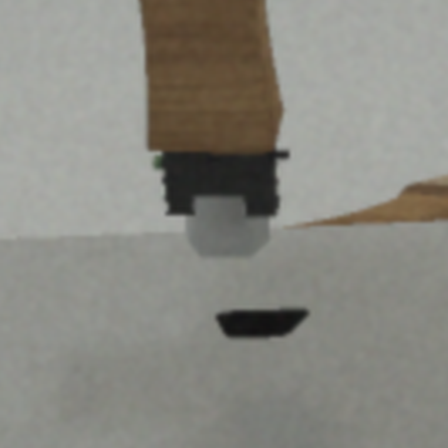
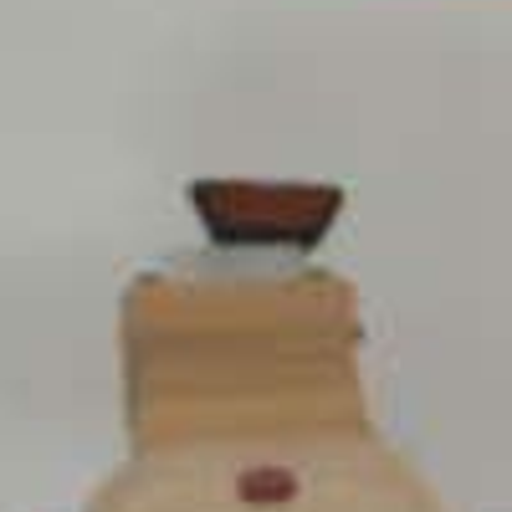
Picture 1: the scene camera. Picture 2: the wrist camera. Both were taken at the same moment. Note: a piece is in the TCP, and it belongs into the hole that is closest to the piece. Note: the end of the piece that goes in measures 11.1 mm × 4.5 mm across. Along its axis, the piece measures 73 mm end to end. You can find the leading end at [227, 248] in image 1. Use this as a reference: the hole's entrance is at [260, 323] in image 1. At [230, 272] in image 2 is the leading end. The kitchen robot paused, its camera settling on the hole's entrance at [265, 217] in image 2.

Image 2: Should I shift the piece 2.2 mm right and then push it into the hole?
Not yet. Tilt the piece's tail end 5 degrees left and 3 degrees farther from the camera, pivoting on its leading end. Turn it 3 degrees clockwise, as seen from its tail end. Then make that move, and slide it straight in.
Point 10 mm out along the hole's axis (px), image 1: [247, 262]
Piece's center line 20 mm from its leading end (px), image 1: [214, 117]
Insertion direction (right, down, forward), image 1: [0.18, 0.81, 0.56]
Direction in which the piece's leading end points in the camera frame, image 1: [0.09, 0.84, 0.54]
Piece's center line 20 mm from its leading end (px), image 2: [240, 364]
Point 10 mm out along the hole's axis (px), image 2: [260, 261]
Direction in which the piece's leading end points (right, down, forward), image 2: [-0.10, -0.43, 0.90]
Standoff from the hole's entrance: 12.4 mm
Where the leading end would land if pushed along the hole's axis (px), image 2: [237, 216]
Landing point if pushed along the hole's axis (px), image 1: [243, 324]
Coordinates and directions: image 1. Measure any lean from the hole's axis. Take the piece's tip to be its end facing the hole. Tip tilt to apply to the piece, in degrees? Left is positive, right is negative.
-6°
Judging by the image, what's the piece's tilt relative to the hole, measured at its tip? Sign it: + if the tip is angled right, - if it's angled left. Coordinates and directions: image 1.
-6°
